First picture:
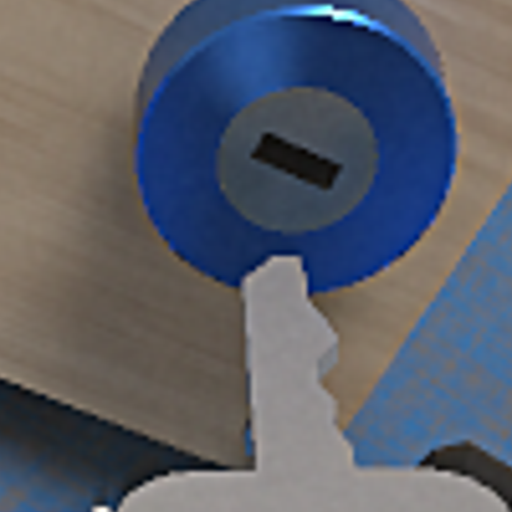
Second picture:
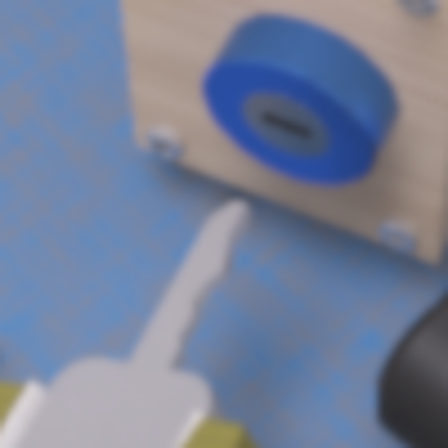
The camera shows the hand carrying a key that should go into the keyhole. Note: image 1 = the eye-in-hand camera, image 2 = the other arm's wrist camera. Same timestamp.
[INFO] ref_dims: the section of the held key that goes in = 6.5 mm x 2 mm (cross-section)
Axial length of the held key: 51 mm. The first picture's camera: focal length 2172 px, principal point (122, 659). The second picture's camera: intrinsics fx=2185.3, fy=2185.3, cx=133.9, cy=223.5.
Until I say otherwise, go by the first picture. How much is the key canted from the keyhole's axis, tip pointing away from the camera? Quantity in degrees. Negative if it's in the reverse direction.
-2
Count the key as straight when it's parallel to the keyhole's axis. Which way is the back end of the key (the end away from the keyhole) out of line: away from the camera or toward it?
Away from the camera
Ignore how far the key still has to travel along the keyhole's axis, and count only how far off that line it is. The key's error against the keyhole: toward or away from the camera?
Away
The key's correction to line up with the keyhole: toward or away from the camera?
Toward
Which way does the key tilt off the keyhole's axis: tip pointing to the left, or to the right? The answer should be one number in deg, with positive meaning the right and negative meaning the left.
1
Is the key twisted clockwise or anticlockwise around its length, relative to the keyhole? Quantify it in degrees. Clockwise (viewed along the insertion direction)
27° anticlockwise
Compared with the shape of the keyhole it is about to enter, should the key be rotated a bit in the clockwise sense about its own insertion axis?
Yes
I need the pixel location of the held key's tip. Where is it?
(284, 268)
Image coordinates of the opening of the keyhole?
(297, 161)
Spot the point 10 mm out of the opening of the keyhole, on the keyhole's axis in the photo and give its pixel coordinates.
(306, 227)
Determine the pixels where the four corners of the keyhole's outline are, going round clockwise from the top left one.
(265, 130), (343, 165), (327, 191), (250, 157)
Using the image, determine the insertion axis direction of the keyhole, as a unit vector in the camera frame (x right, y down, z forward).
[-0.01, -0.66, 0.75]
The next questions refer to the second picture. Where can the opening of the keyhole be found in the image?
(286, 125)
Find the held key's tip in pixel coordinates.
(242, 206)
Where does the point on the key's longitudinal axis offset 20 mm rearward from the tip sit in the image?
(172, 333)
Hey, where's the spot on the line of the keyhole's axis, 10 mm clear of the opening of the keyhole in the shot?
(252, 184)
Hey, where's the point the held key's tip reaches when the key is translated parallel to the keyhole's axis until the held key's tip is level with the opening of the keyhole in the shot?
(283, 135)
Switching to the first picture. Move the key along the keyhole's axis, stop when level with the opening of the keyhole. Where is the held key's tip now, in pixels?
(274, 188)
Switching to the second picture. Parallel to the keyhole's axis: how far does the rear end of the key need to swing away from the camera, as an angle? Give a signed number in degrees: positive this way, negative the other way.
-2
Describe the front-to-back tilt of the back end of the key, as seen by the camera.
Leaning away from the camera
